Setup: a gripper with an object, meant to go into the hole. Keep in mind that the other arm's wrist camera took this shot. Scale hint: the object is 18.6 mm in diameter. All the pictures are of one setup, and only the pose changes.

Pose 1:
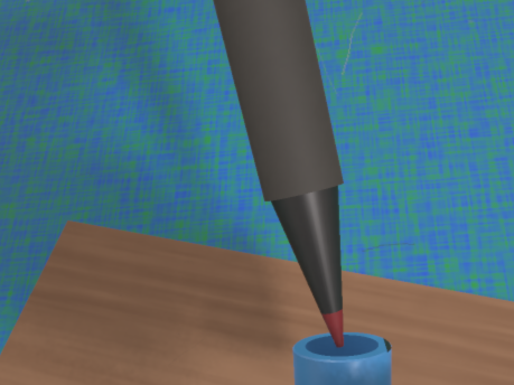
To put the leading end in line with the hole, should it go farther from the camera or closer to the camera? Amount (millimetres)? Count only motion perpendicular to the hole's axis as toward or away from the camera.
4 mm farther
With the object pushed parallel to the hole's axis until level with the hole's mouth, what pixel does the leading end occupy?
[340, 349]
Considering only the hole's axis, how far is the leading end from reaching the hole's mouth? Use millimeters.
1 mm

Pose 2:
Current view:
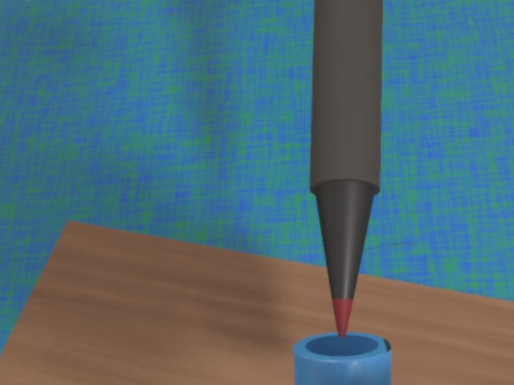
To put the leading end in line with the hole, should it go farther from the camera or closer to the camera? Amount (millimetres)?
0 mm
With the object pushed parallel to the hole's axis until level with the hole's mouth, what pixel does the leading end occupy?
[342, 344]
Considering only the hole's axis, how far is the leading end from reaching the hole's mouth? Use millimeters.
2 mm

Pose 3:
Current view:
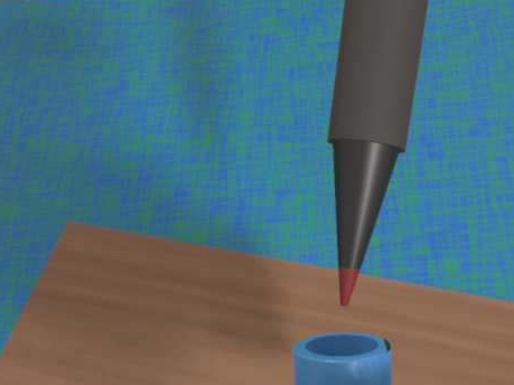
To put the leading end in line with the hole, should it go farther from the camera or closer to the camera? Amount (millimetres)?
2 mm farther
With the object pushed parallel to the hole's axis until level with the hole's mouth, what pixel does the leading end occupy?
[345, 347]
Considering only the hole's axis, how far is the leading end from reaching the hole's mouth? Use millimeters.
11 mm

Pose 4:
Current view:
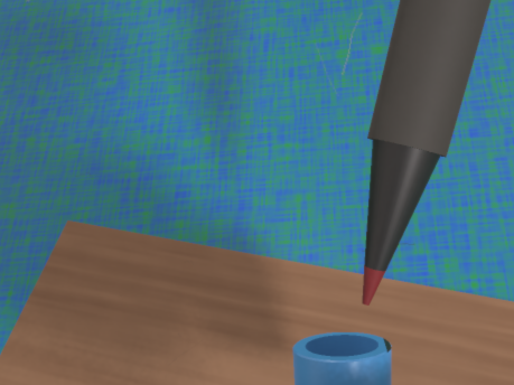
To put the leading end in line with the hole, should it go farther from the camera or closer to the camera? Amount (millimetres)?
1 mm farther
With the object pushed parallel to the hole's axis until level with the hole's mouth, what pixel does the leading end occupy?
[366, 345]
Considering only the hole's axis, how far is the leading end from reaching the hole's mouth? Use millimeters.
11 mm

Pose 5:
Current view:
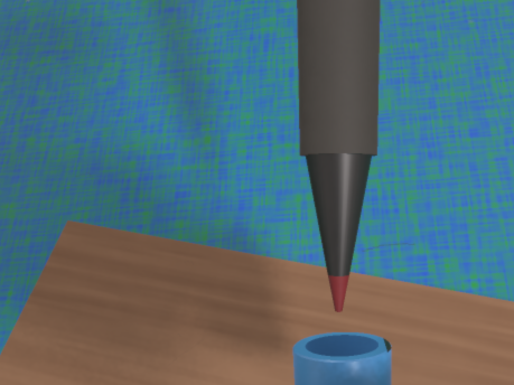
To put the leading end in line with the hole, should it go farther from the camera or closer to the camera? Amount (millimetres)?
2 mm closer
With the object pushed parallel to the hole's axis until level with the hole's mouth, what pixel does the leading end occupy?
[339, 343]
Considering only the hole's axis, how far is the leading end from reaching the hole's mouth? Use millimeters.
9 mm

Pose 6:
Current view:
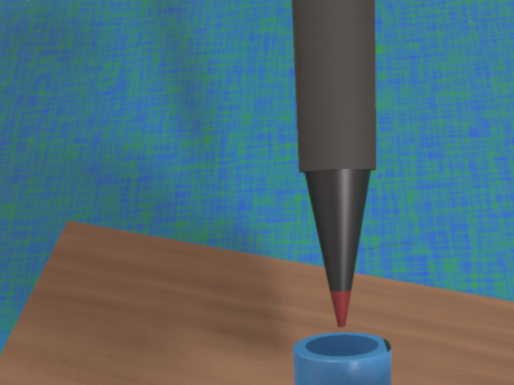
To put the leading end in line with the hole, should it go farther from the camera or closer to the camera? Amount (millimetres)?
0 mm
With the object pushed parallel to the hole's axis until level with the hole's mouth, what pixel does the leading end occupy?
[342, 344]
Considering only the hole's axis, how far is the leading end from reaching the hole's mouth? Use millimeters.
5 mm

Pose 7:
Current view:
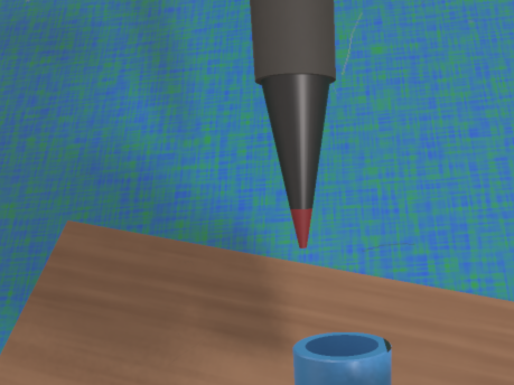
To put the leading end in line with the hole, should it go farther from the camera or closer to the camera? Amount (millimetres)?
2 mm closer
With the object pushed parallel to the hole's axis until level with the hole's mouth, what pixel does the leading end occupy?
[307, 344]
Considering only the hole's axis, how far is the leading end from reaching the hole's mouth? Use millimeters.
25 mm

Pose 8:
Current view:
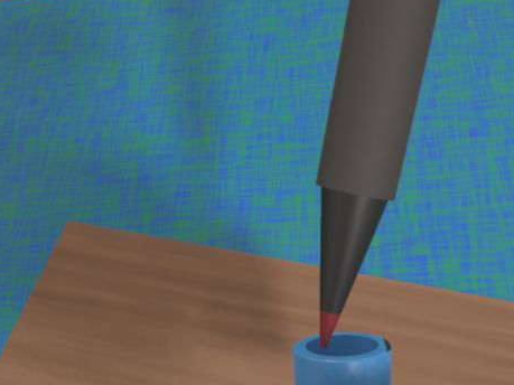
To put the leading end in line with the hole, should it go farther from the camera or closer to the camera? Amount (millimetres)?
4 mm farther
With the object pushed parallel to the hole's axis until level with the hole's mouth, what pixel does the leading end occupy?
[323, 349]
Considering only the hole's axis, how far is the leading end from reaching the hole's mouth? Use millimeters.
1 mm
